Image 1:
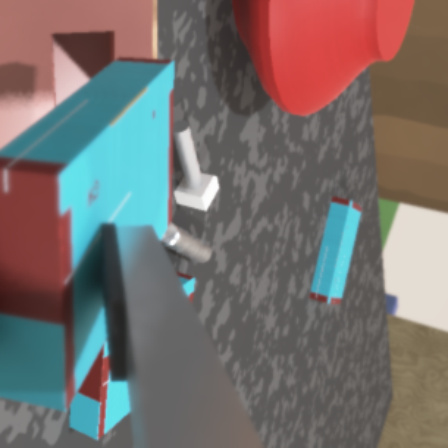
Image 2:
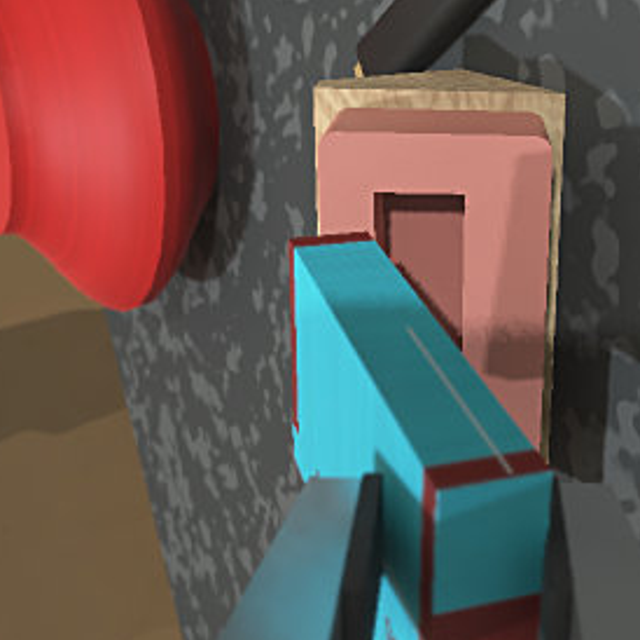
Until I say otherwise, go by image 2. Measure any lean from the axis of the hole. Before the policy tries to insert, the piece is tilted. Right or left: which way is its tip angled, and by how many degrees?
Left, 21 degrees
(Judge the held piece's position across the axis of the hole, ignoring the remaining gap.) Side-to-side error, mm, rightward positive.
-11 mm
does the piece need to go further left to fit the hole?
no
